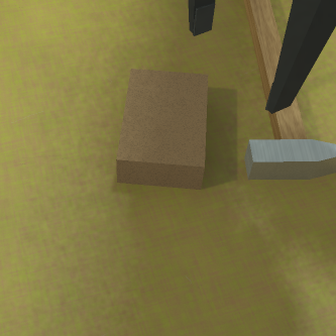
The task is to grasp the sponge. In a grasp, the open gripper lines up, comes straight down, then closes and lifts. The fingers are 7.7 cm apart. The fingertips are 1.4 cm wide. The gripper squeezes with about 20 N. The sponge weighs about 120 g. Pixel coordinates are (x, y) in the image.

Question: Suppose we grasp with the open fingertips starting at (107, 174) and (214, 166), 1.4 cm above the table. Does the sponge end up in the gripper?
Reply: Yes.
